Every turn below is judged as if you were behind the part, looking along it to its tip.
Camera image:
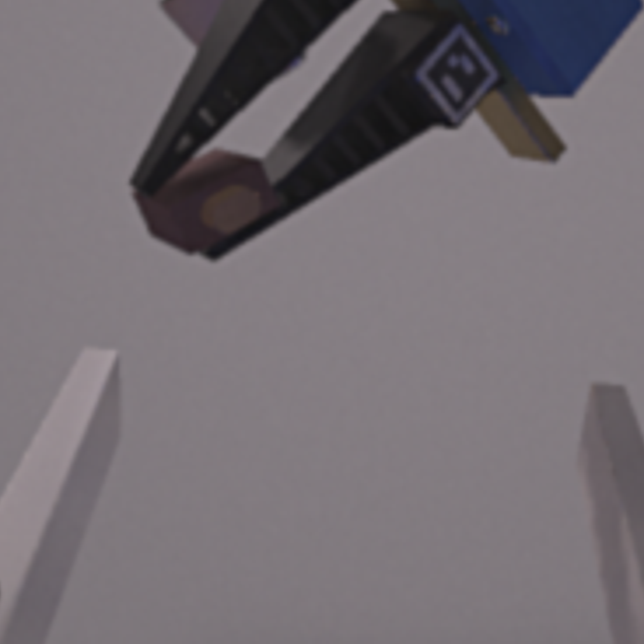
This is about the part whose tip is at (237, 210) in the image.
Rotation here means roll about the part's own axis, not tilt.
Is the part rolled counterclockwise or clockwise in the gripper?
counterclockwise
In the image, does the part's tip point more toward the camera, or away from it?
toward
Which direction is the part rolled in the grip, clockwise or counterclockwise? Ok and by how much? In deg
counterclockwise, 19°
